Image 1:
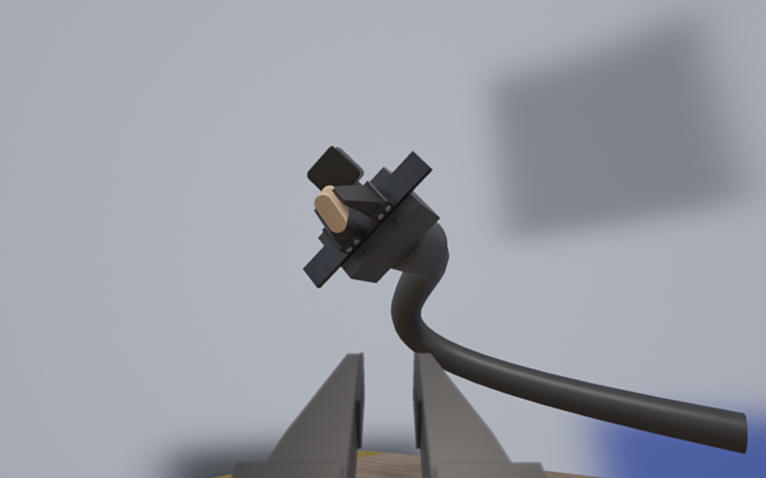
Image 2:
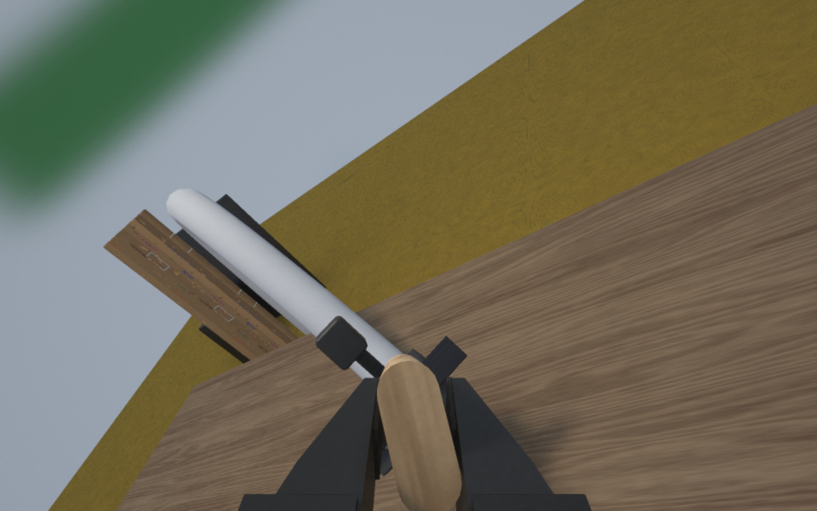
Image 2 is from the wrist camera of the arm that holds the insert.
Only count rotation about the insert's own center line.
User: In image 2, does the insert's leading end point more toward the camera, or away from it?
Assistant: Away

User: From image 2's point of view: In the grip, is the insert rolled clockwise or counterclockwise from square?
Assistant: Counterclockwise

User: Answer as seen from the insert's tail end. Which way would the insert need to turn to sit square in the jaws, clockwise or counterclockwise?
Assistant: Clockwise
